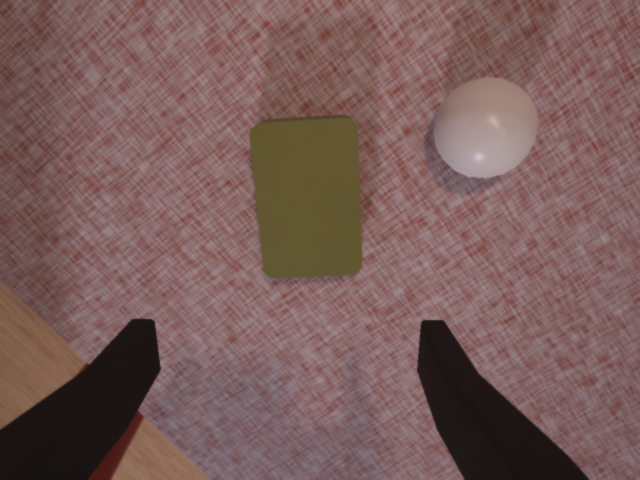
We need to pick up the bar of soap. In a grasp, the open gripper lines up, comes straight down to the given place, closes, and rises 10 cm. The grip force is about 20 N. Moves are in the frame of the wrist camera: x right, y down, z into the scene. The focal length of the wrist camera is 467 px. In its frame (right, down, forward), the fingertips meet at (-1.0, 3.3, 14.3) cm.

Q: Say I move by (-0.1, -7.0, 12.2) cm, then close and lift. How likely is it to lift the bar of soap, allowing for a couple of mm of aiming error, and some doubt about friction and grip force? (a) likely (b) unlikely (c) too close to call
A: c

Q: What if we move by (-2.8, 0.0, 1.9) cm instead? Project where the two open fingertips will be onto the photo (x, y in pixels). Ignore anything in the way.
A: (96, 333) and (326, 334)

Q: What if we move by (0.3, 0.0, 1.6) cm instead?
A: (182, 335) and (417, 336)

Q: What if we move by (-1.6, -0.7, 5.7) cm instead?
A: (168, 300) and (354, 300)

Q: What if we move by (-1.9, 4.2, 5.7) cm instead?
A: (161, 413) and (347, 414)
